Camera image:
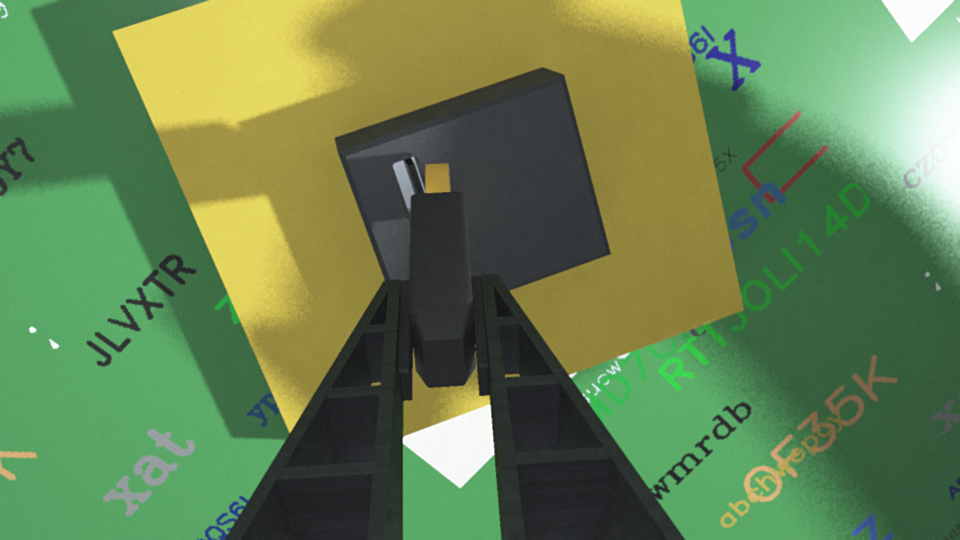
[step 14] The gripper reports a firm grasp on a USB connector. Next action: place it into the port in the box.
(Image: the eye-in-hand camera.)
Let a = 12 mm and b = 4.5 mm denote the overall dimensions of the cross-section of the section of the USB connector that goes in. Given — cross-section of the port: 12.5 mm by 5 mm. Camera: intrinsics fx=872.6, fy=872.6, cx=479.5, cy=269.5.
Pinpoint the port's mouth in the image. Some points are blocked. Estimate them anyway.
(415, 190)
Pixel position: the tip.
(438, 190)
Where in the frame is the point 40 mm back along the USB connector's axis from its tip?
(443, 330)
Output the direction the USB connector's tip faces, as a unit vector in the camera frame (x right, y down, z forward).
[-0.06, -0.60, 0.80]
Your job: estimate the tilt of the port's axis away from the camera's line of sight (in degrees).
15°
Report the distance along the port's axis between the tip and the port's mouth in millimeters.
Hard to tell when looking along the axis: probably 0 to 11 mm. A side view would settle it.
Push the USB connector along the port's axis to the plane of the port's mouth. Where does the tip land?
(436, 187)
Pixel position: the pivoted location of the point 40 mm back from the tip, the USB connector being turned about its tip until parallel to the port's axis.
(479, 251)
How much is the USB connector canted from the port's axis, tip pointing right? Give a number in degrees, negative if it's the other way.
7
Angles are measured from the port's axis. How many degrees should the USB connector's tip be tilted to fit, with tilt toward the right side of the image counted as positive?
-7°
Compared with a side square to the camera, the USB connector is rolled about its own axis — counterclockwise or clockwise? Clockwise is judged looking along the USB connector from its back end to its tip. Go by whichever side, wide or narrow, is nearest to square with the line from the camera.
Counterclockwise
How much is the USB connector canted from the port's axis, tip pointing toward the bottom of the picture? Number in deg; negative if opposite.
-19
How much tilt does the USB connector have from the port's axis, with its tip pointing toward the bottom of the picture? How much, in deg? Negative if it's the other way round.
-19
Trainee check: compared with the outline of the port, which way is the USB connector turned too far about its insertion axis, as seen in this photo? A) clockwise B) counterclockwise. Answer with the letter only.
A
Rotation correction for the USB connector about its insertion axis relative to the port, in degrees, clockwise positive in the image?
-13
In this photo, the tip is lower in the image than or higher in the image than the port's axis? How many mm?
Higher, 0.4 mm
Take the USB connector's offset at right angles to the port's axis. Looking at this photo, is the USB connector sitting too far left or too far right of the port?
It's sitting too far right.
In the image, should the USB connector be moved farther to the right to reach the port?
No
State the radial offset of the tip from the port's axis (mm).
4.1 mm
